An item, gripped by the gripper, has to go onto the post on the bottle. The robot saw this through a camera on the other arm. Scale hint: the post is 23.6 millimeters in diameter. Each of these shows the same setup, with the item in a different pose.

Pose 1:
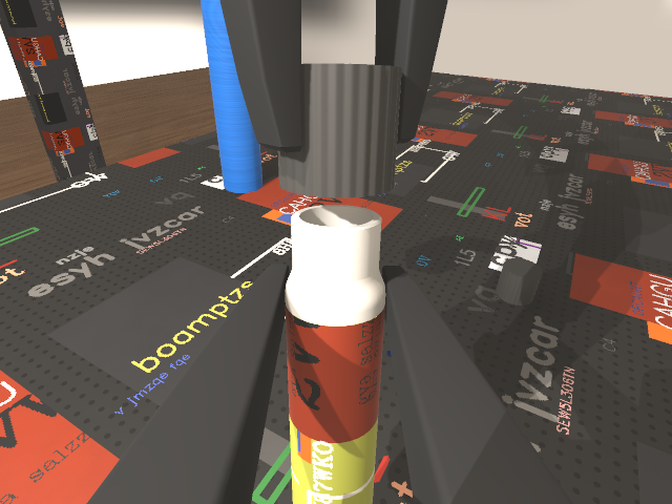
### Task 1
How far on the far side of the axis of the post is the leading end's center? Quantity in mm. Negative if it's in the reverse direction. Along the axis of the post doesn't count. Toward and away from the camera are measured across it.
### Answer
0.0
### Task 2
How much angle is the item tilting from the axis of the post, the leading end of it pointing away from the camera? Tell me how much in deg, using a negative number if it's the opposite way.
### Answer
0
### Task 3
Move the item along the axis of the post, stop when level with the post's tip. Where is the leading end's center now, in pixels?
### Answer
[336, 215]

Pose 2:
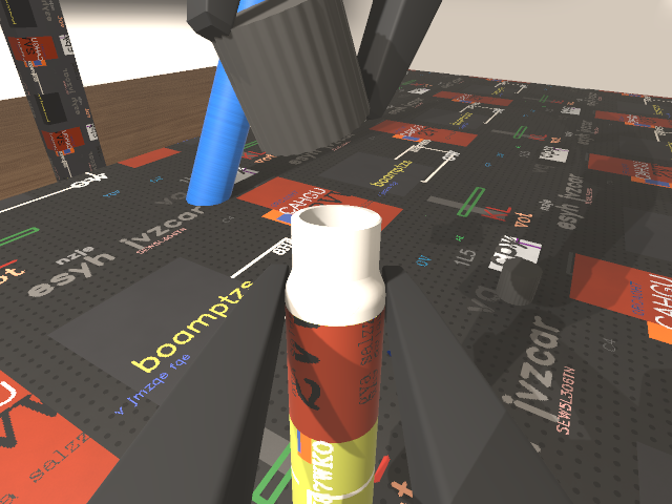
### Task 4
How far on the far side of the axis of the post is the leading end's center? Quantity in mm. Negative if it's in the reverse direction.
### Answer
+3.8
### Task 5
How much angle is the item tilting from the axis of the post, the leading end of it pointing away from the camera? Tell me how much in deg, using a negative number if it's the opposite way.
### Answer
+18
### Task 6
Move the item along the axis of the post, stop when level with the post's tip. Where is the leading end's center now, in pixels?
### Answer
[314, 211]

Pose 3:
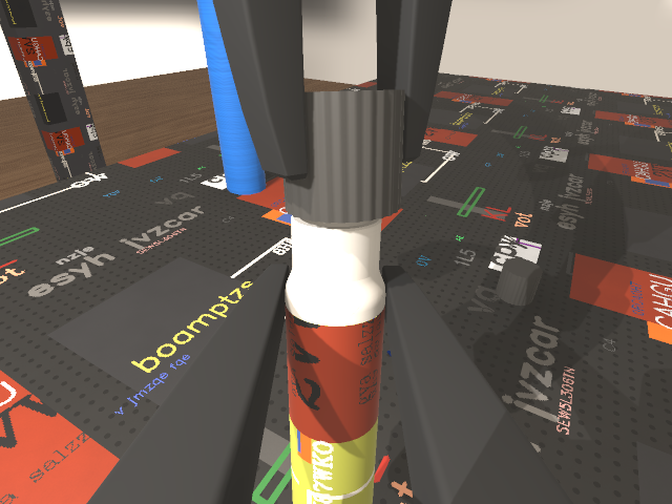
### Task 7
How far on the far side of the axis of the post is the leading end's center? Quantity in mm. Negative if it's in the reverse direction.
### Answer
-2.3
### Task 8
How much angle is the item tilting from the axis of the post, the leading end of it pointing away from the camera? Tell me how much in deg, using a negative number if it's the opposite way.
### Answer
0
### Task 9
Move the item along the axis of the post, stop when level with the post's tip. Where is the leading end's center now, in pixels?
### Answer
[342, 218]

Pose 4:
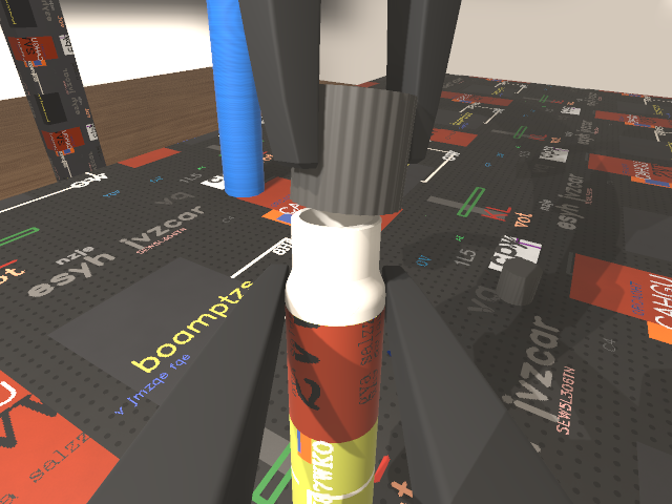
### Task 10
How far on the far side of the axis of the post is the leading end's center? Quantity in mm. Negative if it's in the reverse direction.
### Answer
+1.2
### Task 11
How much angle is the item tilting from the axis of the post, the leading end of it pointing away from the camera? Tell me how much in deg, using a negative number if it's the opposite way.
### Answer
-3
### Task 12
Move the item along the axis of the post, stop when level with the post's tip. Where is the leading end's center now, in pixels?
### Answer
[345, 214]

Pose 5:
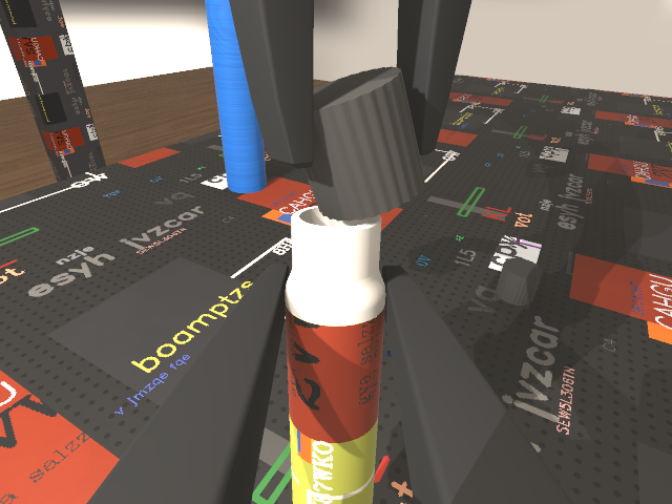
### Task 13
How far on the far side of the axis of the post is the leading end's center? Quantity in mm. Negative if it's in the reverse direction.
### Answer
+4.9
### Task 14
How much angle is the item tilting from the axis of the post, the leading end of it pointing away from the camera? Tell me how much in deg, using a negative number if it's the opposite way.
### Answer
+12
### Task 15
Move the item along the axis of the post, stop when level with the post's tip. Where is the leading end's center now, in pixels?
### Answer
[369, 211]

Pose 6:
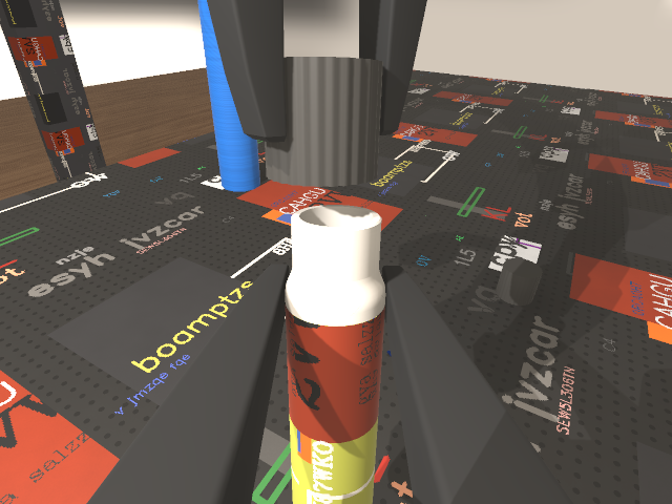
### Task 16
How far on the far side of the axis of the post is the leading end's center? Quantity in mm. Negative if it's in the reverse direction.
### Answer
+4.6
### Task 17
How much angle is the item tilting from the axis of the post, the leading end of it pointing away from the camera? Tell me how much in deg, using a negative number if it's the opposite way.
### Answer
0
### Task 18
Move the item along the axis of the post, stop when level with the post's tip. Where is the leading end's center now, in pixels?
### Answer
[322, 210]

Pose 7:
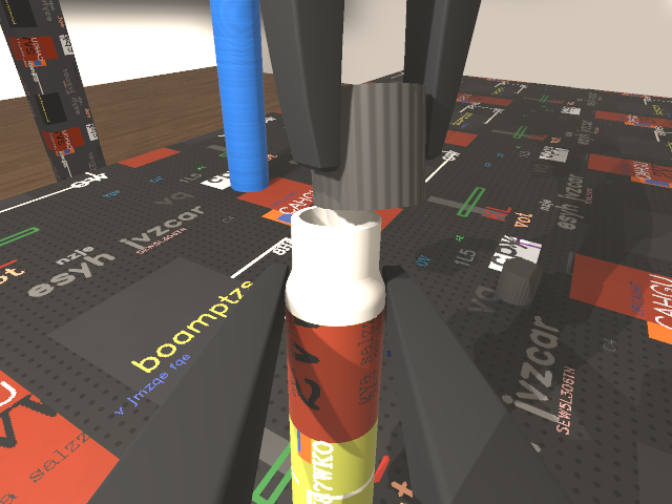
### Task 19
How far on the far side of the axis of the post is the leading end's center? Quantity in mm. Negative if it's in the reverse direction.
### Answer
+2.4
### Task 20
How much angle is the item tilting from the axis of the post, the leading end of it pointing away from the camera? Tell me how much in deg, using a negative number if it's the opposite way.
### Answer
-6
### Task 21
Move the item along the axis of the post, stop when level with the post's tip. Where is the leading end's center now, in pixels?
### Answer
[368, 214]

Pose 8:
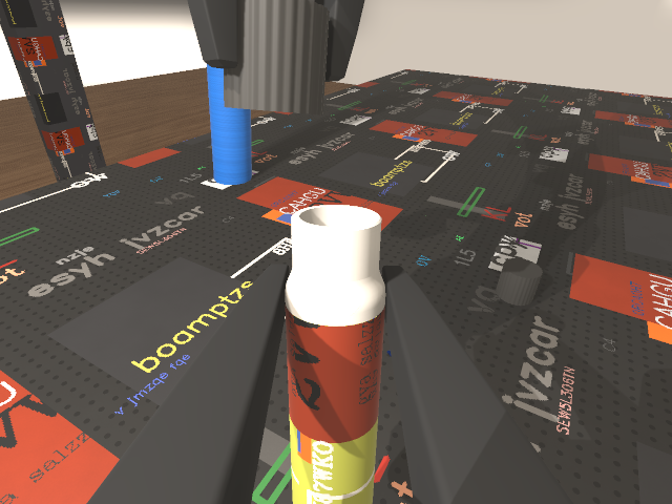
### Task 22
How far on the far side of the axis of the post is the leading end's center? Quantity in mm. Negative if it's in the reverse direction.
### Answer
+27.1
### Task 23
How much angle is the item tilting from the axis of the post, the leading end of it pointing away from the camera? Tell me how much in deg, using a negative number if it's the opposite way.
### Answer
-2
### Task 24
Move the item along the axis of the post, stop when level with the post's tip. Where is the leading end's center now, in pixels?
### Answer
[277, 192]
